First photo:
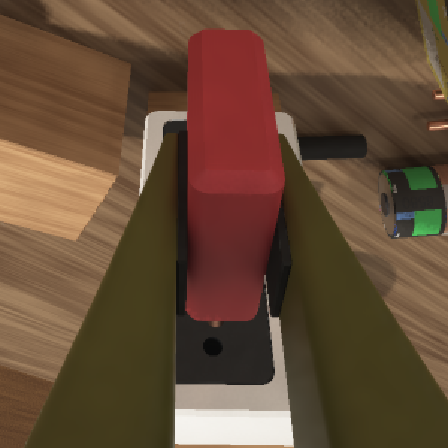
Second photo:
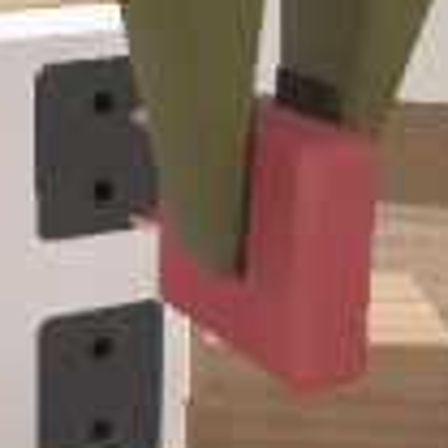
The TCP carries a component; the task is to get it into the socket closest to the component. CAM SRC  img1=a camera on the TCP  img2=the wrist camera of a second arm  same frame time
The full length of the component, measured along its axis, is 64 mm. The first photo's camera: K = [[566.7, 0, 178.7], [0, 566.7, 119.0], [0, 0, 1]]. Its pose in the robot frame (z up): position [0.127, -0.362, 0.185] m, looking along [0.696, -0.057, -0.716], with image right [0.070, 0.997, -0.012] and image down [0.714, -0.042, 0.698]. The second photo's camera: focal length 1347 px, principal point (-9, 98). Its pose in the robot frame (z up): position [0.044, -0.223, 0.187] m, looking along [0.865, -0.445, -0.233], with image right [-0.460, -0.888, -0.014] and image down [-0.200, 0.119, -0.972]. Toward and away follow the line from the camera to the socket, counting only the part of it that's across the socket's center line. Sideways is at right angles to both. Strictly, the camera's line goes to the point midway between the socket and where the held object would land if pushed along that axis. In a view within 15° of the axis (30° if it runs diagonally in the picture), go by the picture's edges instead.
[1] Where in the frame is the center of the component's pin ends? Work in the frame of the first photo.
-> (214, 282)
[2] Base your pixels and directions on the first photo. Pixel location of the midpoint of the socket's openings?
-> (211, 311)
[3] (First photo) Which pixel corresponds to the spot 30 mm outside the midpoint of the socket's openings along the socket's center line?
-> (217, 248)
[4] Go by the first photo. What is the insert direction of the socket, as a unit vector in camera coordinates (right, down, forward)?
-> [0.00, 0.72, 0.70]
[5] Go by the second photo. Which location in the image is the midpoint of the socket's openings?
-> (102, 147)
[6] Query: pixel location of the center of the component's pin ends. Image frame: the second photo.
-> (137, 166)
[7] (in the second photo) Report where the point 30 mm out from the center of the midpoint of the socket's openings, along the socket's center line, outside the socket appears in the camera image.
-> (179, 186)
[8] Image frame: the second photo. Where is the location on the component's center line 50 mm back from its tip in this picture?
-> (289, 244)
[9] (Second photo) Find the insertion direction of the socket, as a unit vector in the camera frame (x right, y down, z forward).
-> [-0.39, -0.21, 0.90]
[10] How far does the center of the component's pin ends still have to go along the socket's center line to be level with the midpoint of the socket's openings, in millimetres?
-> 14.3 mm
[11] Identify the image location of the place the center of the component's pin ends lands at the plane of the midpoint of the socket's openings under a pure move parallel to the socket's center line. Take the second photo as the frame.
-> (102, 148)
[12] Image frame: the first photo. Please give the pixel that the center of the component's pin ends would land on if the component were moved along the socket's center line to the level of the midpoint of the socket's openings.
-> (211, 310)
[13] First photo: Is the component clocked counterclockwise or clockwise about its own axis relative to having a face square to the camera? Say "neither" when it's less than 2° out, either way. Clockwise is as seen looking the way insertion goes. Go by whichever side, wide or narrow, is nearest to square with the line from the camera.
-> counterclockwise
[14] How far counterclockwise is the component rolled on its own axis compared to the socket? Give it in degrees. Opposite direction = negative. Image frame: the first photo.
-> 0
